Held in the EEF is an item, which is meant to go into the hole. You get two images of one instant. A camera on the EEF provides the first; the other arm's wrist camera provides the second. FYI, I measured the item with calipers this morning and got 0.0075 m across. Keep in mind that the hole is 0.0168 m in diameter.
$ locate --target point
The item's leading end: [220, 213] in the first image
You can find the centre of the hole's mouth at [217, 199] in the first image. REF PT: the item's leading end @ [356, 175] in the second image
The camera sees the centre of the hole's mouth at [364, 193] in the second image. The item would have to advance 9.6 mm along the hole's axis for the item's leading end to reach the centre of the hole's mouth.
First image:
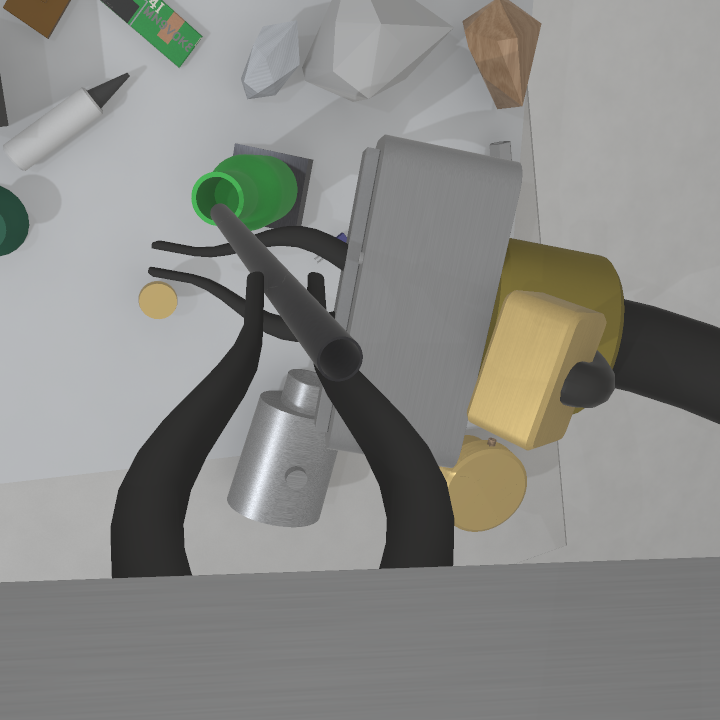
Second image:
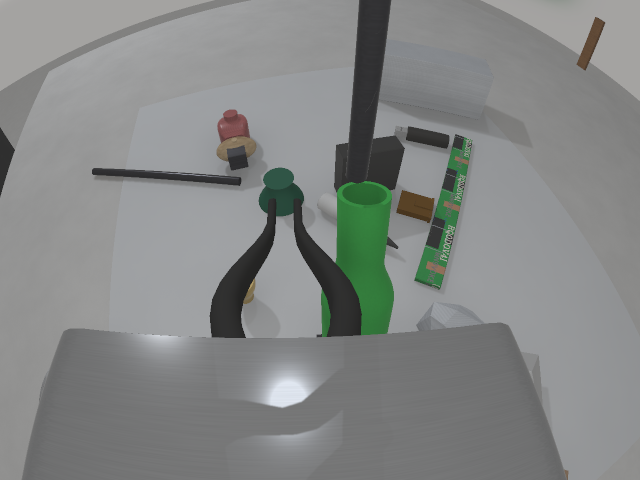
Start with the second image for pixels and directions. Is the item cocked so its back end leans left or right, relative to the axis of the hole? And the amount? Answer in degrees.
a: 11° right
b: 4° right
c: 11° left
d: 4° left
b
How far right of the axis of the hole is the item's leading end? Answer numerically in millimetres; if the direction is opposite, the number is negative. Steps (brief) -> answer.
Leading end at [356, 175], hole at [364, 193]
Gap along the axis ≈ 9.6 mm
Pushed straight in, it lands at [355, 199]
Its miss has a component of 8.9 px left
Scale that way ≈ 2.73 px/mm
Offset = 8.9 / 2.73 = 3.3 mm
So: -3.3
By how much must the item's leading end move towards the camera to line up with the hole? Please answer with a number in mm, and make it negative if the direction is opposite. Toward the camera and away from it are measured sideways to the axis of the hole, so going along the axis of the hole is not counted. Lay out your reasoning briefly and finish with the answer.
The second image: leading end at [356, 175], hole at [364, 193]
The first image: leading end at [220, 213], hole at [217, 199]
Let g be the gap along the axis, d the offset away from the second image's camera, and s the offset to the right in the second image
s ≈ -3.3 mm
In the second image it looks 6.1 mm out along the axis: 0.88 g + 0.48 d + 0.01 s = 6.1
In the first image it looks 0.3 mm out along the axis: 0.24 g + 0.8 d - 0.55 s = 0.3
Solving: g = 9.6 mm, d = -4.8 mm
So: -4.8
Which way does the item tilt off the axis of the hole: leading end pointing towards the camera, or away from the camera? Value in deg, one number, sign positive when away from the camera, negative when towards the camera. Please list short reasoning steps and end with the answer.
If it were straight, the item would be seen about 64° from end-on
It's seen about 45° from end-on
Its back end leans 64 - 45 = 19° towards the camera, so its leading end points away from the camera
So: 19
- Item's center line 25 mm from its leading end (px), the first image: [228, 223]
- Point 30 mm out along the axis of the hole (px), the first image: [197, 203]
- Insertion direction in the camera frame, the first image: [0.04, -0.27, 0.96]
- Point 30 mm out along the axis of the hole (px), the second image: [368, 115]
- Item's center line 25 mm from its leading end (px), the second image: [363, 116]
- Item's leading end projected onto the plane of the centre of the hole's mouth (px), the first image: [226, 211]
